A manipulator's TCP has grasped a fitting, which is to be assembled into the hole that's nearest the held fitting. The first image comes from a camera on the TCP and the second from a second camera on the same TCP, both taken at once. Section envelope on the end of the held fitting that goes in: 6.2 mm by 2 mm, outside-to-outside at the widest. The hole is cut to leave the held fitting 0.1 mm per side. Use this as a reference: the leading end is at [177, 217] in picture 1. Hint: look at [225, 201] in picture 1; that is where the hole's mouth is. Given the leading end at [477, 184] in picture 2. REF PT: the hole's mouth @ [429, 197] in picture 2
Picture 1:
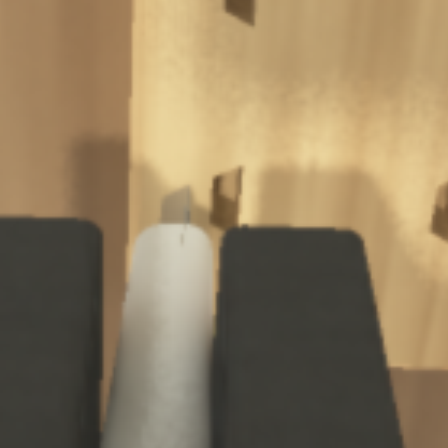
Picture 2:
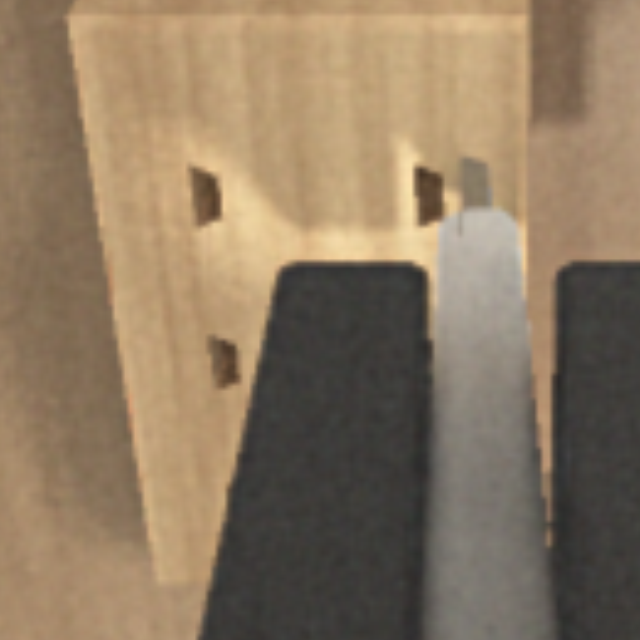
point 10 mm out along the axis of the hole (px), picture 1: [228, 272]
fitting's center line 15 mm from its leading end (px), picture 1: [167, 332]
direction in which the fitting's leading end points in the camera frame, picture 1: [0.08, -0.60, 0.80]
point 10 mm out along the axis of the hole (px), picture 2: [422, 306]
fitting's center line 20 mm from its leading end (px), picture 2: [484, 427]
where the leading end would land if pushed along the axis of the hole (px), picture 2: [477, 182]
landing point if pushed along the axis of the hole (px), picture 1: [177, 216]
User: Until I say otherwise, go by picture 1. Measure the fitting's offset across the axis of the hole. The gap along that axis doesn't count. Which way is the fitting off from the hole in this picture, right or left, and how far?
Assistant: Left, 4 mm
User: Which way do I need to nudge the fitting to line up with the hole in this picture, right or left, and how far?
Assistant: Right, 4 mm
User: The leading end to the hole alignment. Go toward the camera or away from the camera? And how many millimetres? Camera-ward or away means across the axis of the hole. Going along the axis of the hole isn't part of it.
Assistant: 1 mm toward
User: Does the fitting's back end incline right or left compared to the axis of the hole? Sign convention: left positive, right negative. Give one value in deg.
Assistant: +2
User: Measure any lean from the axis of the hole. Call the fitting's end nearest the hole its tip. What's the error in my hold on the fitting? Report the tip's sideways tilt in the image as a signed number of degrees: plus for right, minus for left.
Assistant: 2°
